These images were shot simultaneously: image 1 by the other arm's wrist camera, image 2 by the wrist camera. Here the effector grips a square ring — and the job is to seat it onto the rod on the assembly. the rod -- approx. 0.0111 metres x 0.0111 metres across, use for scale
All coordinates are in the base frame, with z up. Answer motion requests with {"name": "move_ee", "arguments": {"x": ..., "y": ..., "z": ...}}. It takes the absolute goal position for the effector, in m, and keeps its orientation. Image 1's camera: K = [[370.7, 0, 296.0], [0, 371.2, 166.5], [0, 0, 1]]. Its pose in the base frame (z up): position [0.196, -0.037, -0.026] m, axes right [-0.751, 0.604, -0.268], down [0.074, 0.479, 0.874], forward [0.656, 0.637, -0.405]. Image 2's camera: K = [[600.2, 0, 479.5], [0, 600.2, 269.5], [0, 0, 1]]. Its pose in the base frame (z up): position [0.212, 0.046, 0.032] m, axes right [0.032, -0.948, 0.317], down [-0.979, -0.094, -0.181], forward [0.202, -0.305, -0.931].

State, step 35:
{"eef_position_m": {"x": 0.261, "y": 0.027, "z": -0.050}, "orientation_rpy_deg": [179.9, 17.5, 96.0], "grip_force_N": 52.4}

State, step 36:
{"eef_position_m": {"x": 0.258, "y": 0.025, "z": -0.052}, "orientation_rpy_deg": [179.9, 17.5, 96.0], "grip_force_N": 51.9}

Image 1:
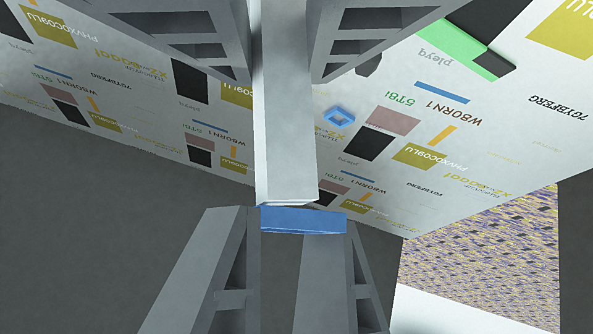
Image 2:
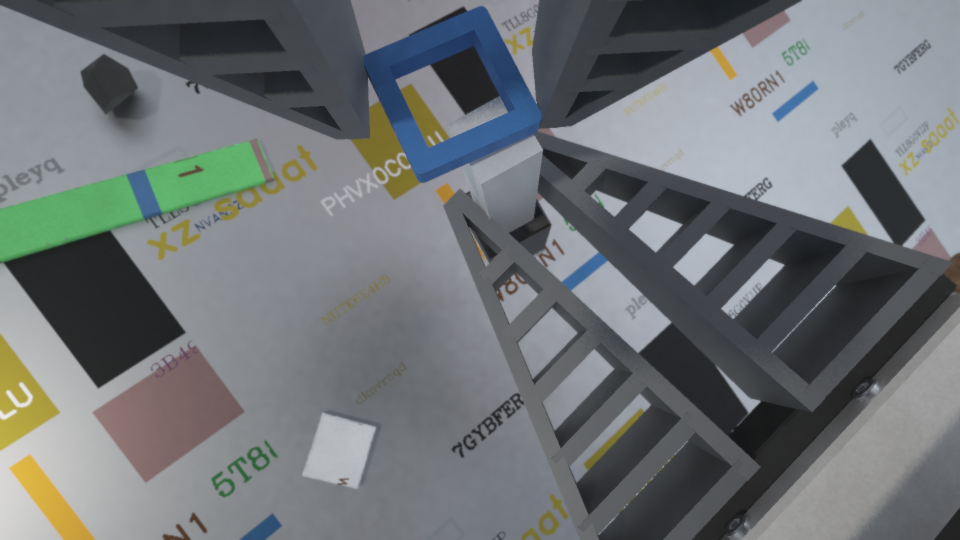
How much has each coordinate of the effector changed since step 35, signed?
{"x": -0.003, "y": -0.002, "z": -0.002}
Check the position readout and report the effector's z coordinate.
-0.052
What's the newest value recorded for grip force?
51.9 N
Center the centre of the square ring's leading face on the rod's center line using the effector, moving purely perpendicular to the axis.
{"name": "move_ee", "arguments": {"x": 0.253, "y": 0.019, "z": -0.050}}
